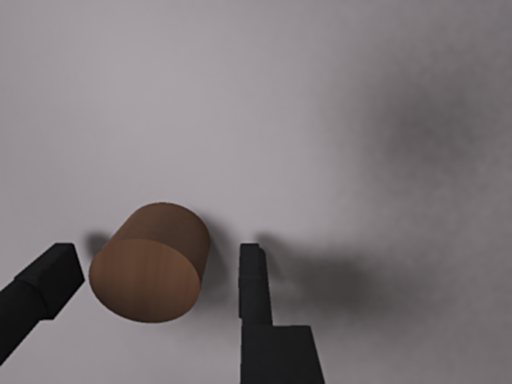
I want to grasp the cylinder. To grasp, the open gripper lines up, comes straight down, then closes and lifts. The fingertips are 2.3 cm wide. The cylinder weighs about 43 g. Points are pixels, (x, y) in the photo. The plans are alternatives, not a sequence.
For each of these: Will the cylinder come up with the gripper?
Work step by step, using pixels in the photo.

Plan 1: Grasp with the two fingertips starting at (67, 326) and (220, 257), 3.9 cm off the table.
Way in: clear.
Between the pads: nothing. They close 0.3 cm short of it.
Answer: No.

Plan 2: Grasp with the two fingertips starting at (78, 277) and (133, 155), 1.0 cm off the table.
Way in: clear.
The fingers overlap it by 2.6 cm from their tips.
They only catch its edge, so the first finger pushes it aside.
Answer: No.

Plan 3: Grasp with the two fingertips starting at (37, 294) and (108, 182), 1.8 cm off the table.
Way in: clear.
Between the pads: nothing. They close 0.3 cm to the side of it.
Answer: No.

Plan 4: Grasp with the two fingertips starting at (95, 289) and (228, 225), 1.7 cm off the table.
Way in: clear.
The fingers overlap it by 1.9 cm from their tips.
Width at the pads: 4.9 cm
Once gripped, the pads press on it head-on.
Weight: about 43 g
Center of mass: (157, 259), 0.0 cm horizontally from the middle of where it's gripped
The pads can hold that.
Answer: Yes.

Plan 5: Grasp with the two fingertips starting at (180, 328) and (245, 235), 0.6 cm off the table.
Way in: clear.
The fingers overlap it by 3.0 cm from their tips.
They only catch its edge, so the first finger pushes it aside.
Answer: No.
